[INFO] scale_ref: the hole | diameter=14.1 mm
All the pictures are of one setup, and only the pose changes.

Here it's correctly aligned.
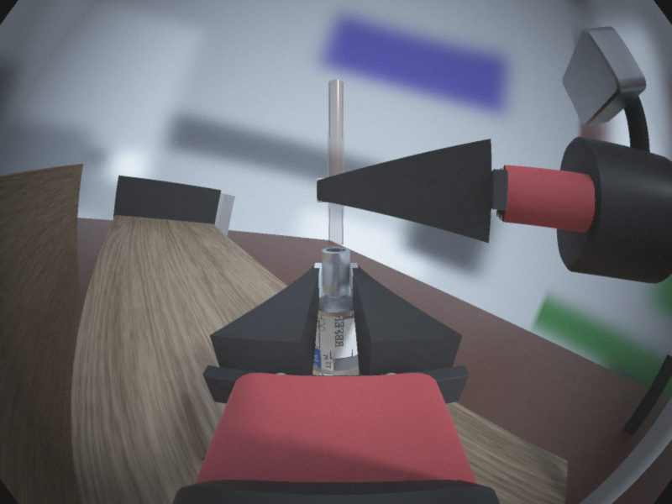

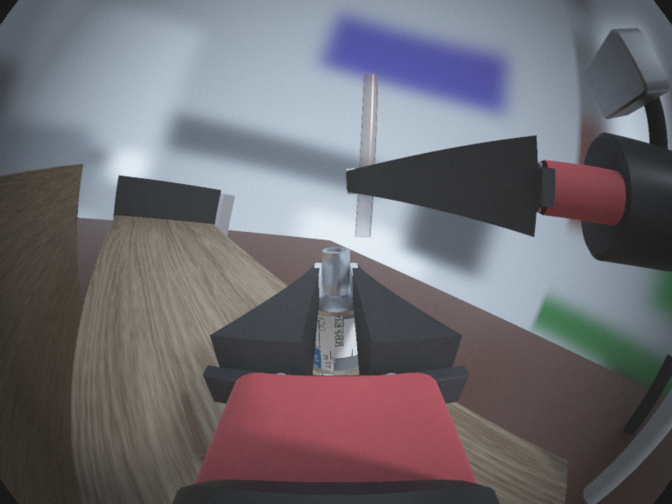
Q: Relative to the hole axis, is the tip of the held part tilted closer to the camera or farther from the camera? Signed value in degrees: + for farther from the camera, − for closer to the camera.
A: -5
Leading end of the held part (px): (362, 237)

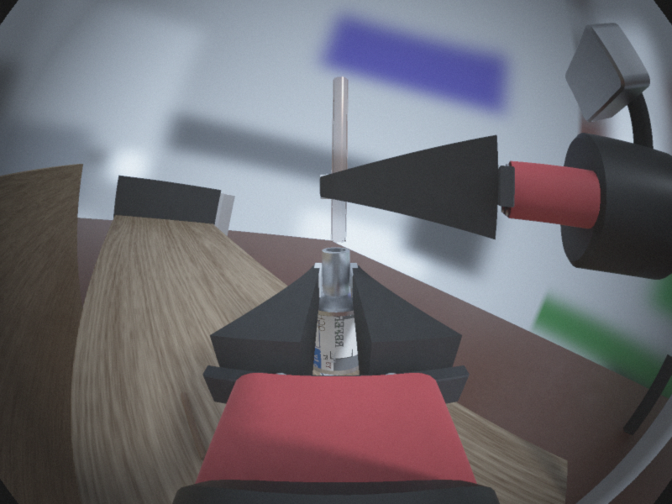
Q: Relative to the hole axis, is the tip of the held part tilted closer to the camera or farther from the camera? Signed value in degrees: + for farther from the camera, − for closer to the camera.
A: -1
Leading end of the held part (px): (338, 241)
